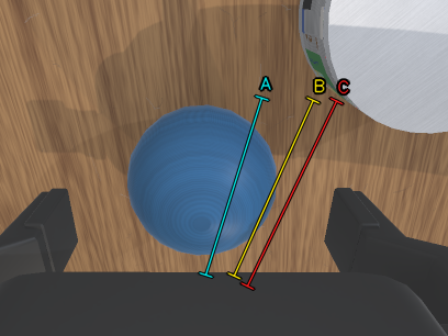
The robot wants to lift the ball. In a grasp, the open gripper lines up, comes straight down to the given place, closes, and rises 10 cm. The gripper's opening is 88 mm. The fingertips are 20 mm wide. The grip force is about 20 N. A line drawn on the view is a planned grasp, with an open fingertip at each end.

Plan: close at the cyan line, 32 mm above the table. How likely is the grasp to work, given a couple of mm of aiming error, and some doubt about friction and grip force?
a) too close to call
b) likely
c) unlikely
b
